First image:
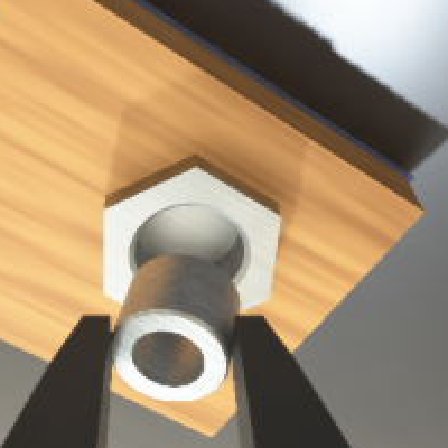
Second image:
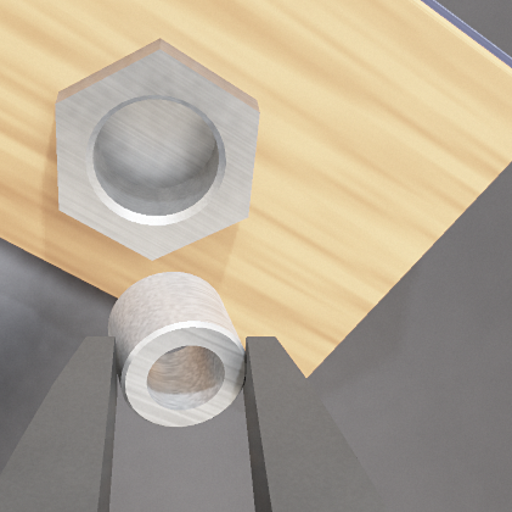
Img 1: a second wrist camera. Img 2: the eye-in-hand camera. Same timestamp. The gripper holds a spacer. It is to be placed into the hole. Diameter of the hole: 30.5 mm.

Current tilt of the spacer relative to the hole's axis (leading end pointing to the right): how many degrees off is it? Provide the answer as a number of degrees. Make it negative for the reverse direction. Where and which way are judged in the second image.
-11
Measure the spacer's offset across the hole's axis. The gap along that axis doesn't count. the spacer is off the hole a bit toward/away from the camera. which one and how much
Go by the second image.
away, 16 mm
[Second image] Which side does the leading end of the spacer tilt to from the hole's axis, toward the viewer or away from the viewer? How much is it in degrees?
away, 3°
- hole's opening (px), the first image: [189, 257]
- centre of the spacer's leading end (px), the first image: [184, 300]
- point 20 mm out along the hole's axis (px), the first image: [191, 299]
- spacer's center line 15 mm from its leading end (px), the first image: [172, 345]
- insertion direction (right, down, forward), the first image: [0.00, -0.59, 0.81]
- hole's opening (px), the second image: [155, 163]
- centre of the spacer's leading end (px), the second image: [166, 323]
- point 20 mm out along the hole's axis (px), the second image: [154, 202]
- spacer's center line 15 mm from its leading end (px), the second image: [181, 365]
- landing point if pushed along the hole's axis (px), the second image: [167, 222]
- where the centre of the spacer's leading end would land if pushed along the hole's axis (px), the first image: [180, 205]
